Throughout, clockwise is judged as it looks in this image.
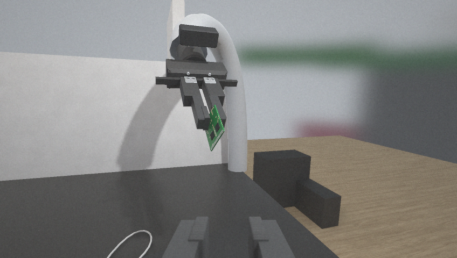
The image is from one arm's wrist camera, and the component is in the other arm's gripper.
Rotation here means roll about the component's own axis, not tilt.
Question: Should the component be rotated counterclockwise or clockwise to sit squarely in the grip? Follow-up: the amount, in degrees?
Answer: Counterclockwise, 17°
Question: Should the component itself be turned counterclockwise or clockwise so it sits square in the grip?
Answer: Counterclockwise
